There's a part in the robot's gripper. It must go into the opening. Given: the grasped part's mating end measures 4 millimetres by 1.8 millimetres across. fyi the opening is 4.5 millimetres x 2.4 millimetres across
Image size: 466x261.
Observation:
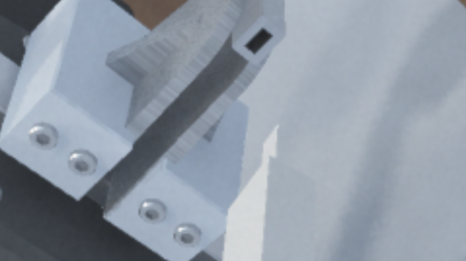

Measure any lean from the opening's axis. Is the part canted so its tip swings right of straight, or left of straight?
Right
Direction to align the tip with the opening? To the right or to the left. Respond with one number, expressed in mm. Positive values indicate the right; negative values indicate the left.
-2
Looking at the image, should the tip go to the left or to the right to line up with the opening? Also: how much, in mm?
Left, 2 mm
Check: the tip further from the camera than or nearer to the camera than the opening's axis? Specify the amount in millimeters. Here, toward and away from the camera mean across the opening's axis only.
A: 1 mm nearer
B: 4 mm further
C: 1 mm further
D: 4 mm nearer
C
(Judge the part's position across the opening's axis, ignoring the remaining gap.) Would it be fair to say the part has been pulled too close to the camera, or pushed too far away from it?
pushed
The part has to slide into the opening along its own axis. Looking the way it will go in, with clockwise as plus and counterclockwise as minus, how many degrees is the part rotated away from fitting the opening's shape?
-11°
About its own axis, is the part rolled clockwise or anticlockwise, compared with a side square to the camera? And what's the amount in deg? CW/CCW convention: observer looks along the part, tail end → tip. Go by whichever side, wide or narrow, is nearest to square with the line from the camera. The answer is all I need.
Clockwise, 28 degrees
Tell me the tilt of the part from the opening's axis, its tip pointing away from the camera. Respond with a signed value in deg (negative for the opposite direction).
0
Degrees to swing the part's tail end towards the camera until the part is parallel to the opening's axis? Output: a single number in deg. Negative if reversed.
0
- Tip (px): (275, 136)
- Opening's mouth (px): (258, 41)
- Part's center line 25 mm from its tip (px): (268, 243)
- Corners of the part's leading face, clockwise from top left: (277, 124), (288, 130), (274, 149), (263, 143)
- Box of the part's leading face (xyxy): [263, 124, 288, 149]
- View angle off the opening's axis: 29 degrees
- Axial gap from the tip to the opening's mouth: 25 mm
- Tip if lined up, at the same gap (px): (260, 128)
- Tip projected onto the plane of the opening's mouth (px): (273, 49)
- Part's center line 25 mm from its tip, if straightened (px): (279, 242)
